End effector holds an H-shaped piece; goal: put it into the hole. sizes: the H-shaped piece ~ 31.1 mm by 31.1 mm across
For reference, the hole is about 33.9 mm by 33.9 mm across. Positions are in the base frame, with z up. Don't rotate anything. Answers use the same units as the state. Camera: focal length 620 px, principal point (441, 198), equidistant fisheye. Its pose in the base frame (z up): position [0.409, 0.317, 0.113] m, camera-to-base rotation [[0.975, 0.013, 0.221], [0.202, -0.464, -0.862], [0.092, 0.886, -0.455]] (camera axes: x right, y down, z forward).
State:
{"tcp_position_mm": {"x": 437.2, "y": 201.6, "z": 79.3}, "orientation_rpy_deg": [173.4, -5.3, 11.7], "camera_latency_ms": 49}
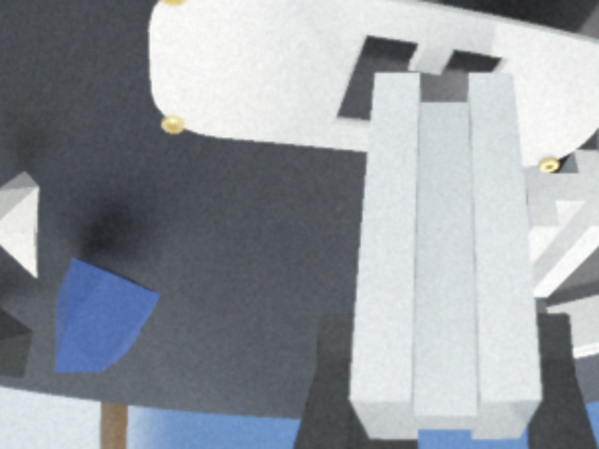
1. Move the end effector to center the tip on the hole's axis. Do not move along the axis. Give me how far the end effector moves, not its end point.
{"x": -6.3, "y": -1.1, "z": 0.0}
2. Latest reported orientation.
[173.4, -5.3, 11.7]
